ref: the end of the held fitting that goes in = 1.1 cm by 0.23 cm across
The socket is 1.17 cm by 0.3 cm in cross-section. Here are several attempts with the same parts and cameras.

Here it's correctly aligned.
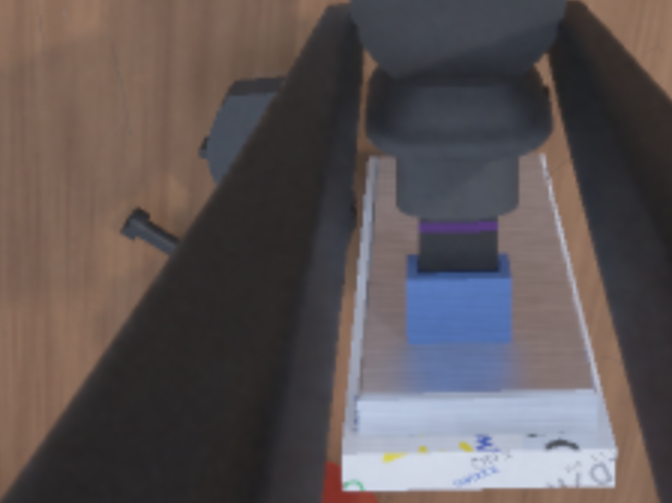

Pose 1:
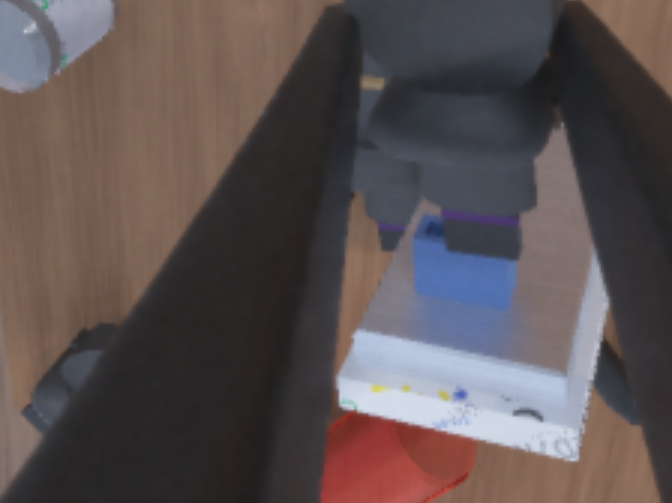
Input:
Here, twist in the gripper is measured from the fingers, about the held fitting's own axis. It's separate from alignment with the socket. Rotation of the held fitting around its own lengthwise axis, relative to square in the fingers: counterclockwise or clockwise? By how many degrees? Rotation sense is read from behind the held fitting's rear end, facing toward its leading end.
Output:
18° clockwise
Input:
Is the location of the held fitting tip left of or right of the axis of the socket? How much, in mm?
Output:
3 mm right

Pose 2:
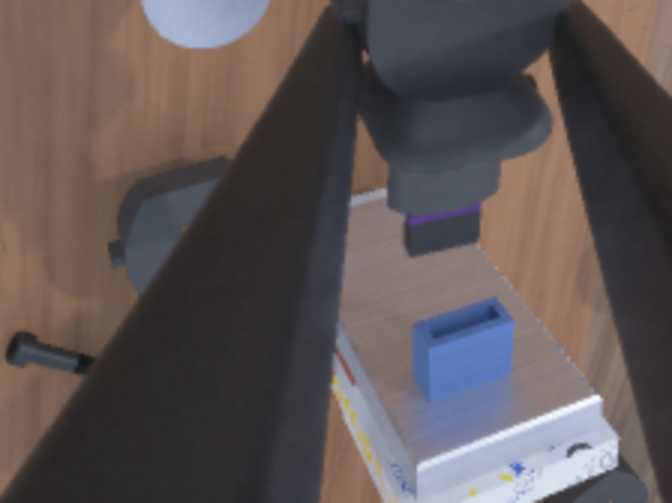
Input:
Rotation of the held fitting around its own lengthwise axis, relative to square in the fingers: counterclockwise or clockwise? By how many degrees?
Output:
19° counterclockwise
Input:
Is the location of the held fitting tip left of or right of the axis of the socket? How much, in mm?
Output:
4 mm left

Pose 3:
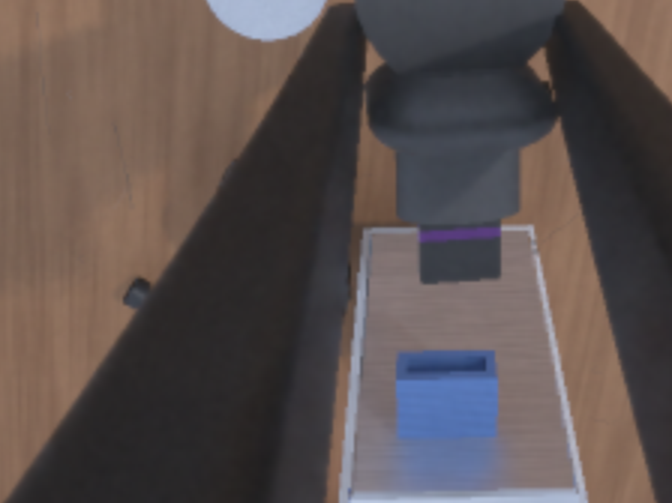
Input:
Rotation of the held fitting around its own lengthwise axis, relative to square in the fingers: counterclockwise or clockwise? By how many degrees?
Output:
5° counterclockwise
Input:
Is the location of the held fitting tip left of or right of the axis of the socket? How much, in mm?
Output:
2 mm right

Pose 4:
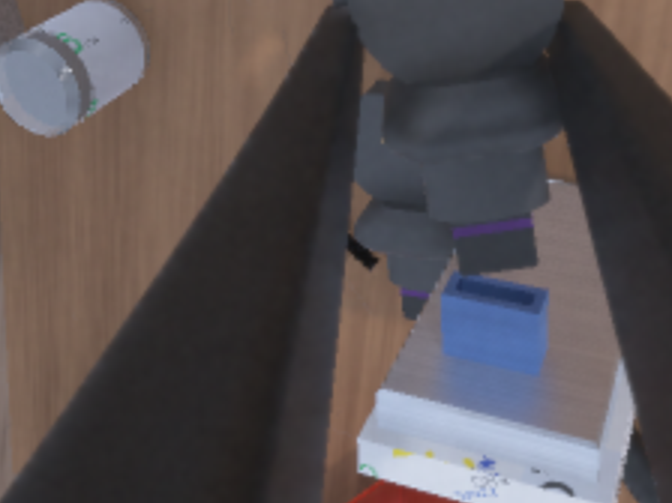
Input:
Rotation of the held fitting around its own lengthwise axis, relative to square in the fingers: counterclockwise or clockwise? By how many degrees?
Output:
0°
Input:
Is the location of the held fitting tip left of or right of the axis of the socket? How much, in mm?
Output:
1 mm right

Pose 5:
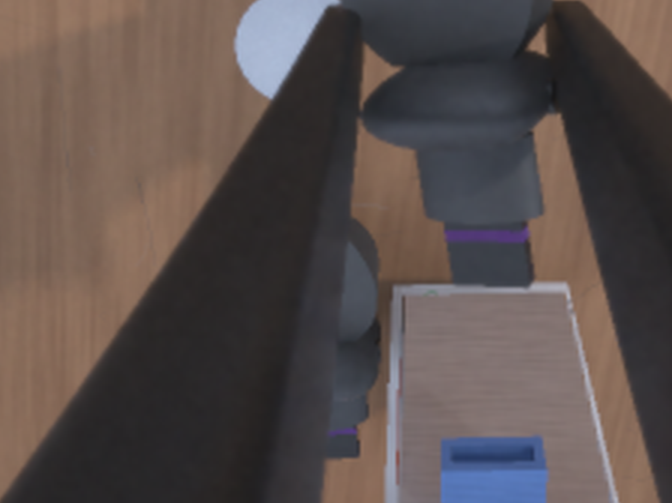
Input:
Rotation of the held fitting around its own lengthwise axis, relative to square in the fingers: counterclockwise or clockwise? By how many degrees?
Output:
24° clockwise
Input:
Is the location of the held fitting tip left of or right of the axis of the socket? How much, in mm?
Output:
0 mm
